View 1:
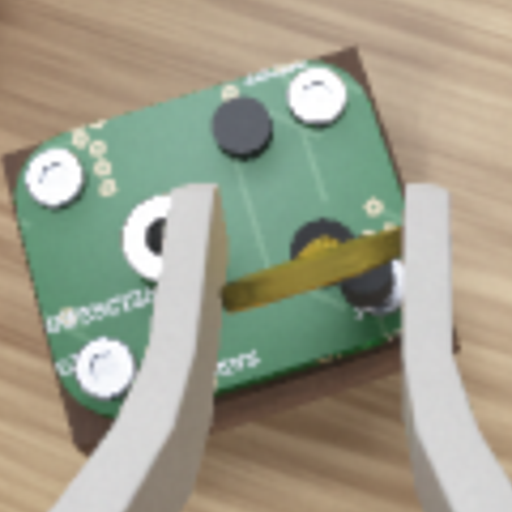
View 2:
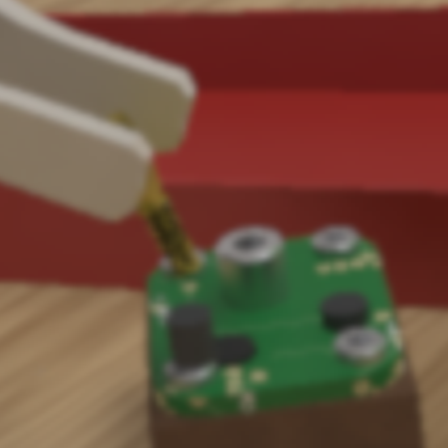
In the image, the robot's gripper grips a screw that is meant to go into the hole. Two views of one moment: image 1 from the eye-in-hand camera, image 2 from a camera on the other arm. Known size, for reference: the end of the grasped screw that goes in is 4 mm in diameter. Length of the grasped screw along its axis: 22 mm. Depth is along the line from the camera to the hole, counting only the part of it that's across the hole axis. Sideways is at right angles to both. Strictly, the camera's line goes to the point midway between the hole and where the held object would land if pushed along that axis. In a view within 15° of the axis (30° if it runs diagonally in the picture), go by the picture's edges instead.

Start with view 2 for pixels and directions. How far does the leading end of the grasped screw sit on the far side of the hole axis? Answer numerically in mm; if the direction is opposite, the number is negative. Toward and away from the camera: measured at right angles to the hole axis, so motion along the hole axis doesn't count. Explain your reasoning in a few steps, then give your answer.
View 2: tip at (187, 269), hole at (248, 243)
View 1: tip at (326, 256), hole at (165, 237)
Let g be the gap along the axis, d the offset away from view 2's camera, and s the offset to the right in view 2
s ≈ -8.7 mm
In view 2 it looks -2.3 mm out along the axis: 0.9 g + 0.45 d + 0.01 s = -2.3
In view 1 it looks 12.4 mm across the axis (right is positive): -0.97 d + 0.25 s = 12.4
Solving: g = 5.1 mm, d = -15.0 mm
Answer: -15.0

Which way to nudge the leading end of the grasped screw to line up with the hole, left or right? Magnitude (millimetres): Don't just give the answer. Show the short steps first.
Tip at (187, 269), hole at (248, 243)
Gap along the axis ≈ 5.0 mm
Pushed straight in, it lands at (192, 302)
Its miss has a component of 64.2 px left
Scale that way ≈ 7.4 px/mm
Offset = 64.2 / 7.4 = 8.7 mm
Answer: right, 8.7 mm

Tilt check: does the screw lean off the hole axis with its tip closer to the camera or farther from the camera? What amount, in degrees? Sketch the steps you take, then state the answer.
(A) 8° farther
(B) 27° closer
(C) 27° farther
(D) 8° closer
If it were straight, the screw would be seen about 63° from end-on
It's seen about 71° from end-on
Its rear end leans 71 - 63 = 8° farther from the camera, so its tip points closer to the camera
Answer: D
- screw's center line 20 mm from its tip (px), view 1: (309, 274)
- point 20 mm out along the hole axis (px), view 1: (128, 178)
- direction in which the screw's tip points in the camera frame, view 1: [0.01, 0.07, 1.00]
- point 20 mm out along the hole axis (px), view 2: (230, 110)
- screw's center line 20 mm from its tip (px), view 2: (118, 137)
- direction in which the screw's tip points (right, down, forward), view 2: [0.45, 0.85, 0.28]
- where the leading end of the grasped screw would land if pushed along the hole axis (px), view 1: (329, 268)
